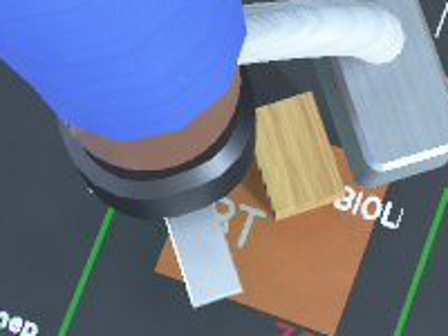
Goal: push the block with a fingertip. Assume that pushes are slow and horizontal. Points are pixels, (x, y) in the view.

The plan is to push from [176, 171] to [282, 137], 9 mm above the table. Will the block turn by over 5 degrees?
Yes
